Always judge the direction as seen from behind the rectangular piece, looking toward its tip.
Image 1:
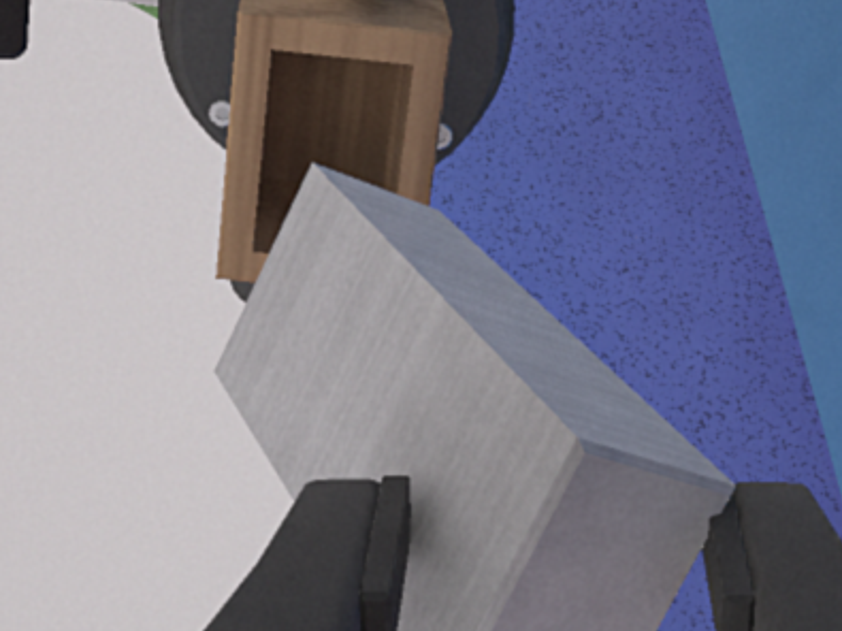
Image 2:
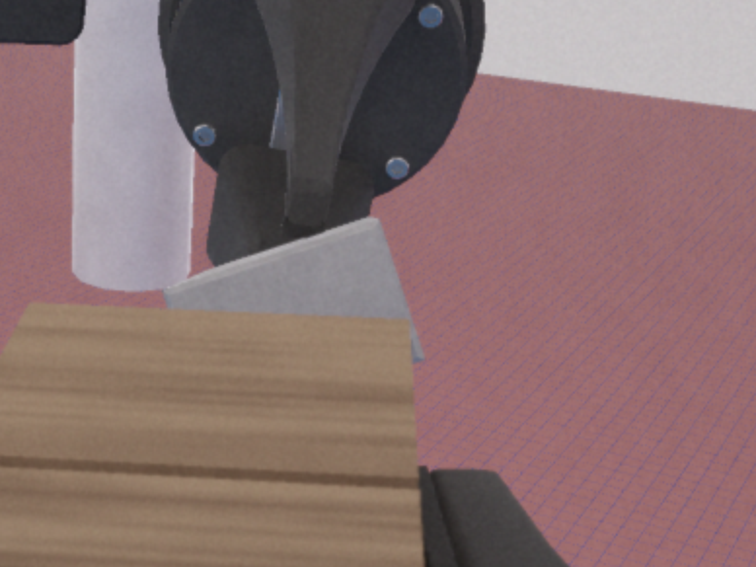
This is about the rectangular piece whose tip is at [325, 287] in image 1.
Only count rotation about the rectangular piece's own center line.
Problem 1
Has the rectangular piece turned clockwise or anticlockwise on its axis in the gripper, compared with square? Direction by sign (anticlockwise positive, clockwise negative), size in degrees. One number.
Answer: -30
